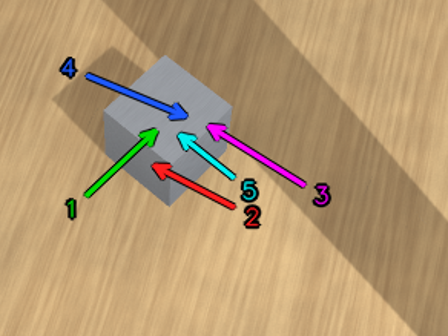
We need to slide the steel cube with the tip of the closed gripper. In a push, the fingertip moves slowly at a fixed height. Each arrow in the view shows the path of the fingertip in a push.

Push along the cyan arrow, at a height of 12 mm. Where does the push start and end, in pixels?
From (233, 177) to (180, 135)

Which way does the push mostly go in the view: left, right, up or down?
left

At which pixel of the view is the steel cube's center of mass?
(166, 131)

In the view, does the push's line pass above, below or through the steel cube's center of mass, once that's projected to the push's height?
Above it

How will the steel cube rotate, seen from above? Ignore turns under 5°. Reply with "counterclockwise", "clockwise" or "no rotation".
counterclockwise
